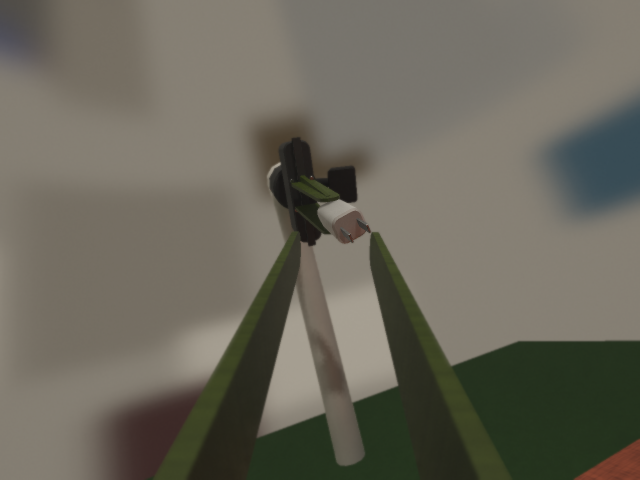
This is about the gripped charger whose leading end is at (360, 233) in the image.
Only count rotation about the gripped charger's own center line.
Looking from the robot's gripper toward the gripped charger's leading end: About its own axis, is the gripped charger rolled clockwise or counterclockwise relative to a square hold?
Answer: Clockwise

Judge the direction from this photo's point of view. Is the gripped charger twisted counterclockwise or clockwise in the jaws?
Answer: Counterclockwise

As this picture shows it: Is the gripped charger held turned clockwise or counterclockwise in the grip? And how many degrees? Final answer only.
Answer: Counterclockwise, 18.7°

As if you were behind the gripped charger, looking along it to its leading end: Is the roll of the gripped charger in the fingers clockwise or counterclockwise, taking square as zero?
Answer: Clockwise
